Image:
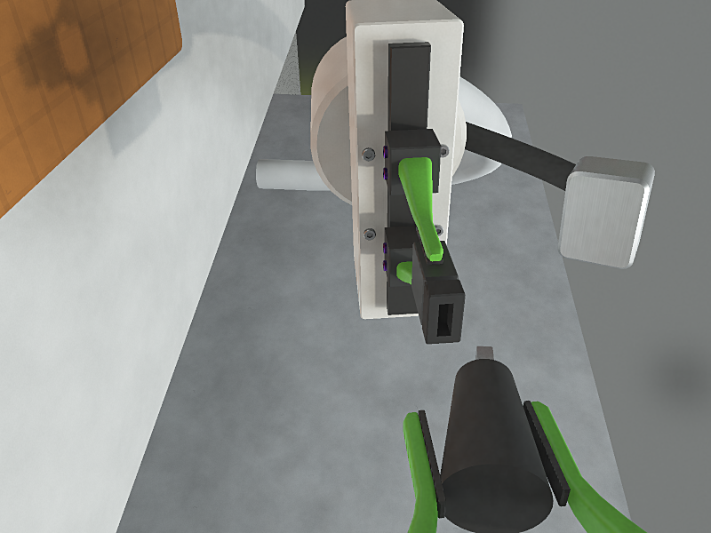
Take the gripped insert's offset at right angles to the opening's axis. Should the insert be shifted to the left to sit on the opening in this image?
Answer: Yes

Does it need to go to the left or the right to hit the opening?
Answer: left

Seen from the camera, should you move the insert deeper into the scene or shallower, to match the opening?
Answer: Deeper

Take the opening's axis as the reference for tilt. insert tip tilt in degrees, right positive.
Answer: 11

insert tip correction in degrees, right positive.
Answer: -11
